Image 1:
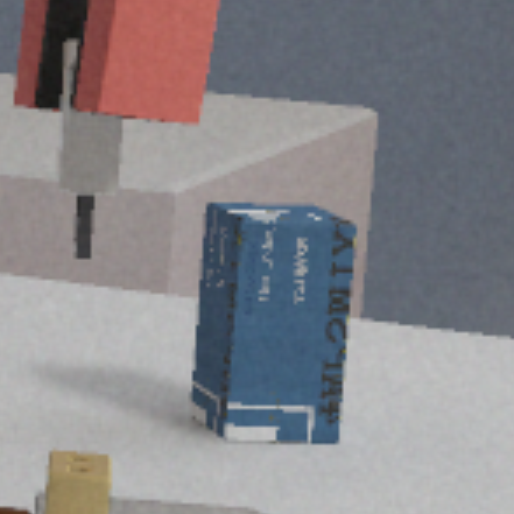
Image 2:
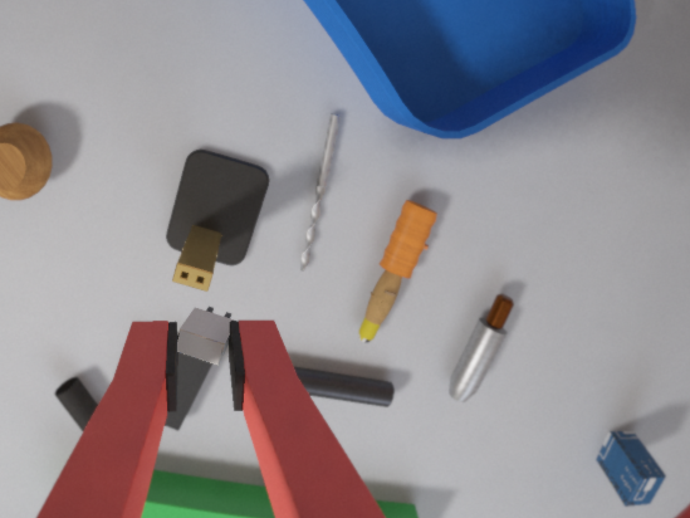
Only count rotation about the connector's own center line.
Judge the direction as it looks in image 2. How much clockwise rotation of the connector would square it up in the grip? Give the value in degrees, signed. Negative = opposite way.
-14
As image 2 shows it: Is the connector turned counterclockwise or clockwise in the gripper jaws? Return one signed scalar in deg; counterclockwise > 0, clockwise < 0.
-14
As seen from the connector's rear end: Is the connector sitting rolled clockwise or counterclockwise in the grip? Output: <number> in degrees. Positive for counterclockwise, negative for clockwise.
-14
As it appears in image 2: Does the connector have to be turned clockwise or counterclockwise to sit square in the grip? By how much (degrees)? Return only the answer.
counterclockwise, 14 degrees
